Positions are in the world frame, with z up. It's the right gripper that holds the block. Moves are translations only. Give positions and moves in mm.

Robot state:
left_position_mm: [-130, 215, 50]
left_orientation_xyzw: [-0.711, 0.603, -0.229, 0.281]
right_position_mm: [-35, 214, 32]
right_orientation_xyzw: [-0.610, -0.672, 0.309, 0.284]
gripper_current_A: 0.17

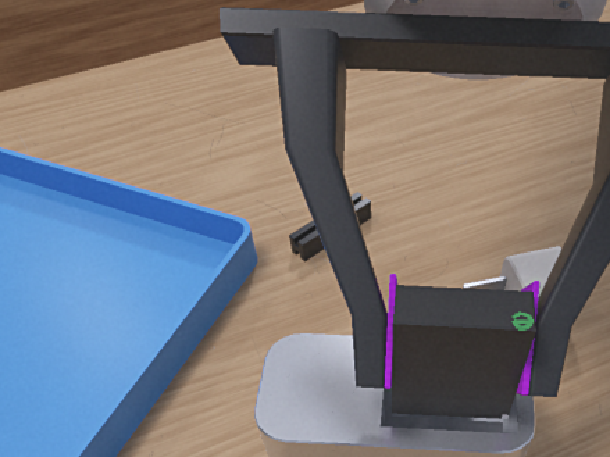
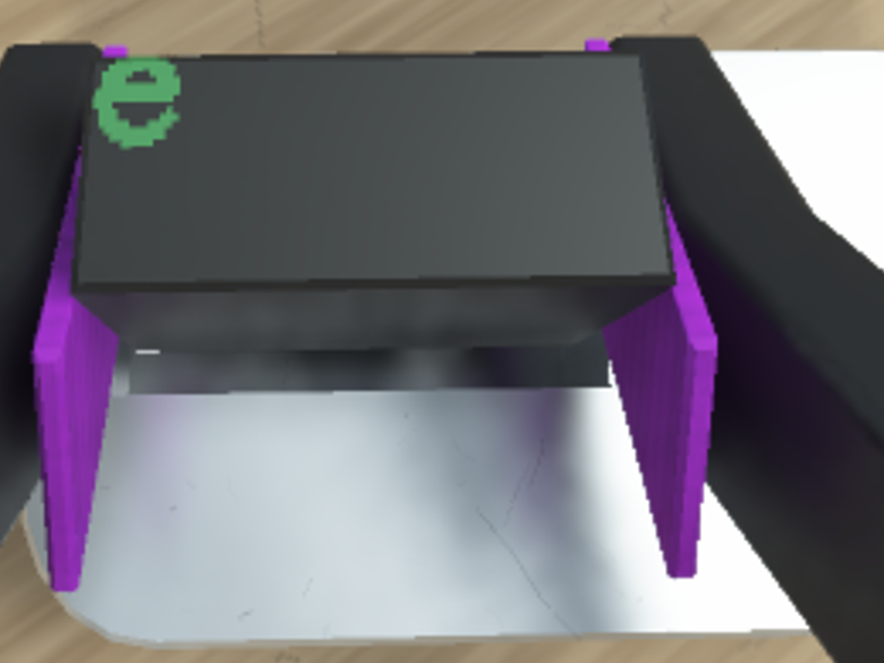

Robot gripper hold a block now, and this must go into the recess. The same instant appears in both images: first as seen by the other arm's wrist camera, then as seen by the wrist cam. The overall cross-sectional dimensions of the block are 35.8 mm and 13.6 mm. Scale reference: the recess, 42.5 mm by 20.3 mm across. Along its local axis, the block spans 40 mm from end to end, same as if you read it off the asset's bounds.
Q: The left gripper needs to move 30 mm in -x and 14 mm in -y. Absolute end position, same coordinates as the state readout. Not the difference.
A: [-160, 201, 50]
